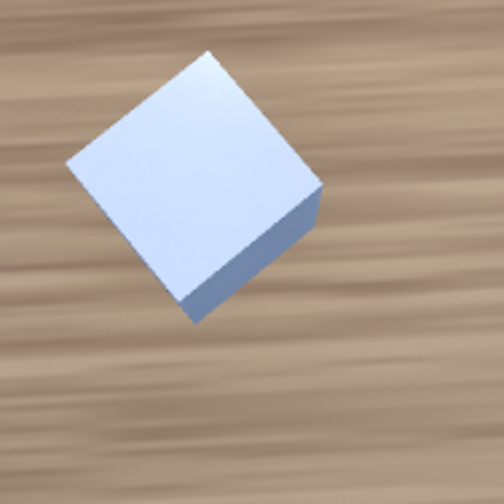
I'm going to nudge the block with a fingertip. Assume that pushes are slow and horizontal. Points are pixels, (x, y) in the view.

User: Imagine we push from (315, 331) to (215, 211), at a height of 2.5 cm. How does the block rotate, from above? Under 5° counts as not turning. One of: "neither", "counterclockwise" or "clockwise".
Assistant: neither
